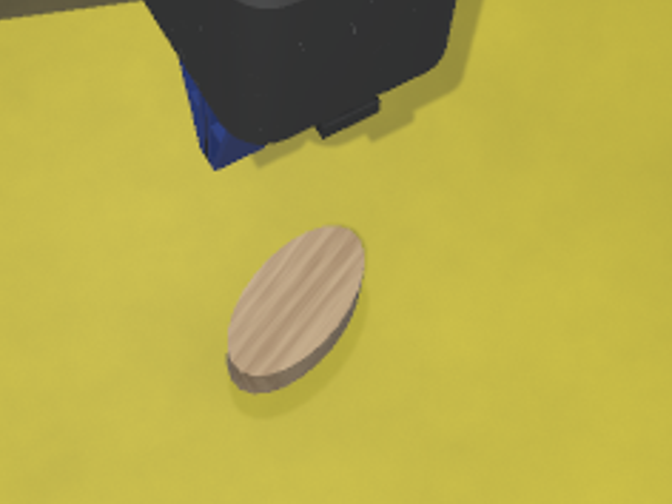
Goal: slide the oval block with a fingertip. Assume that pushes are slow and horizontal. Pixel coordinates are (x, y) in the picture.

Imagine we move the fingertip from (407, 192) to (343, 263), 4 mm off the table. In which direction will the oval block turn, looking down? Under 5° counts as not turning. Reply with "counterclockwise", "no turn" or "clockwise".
no turn
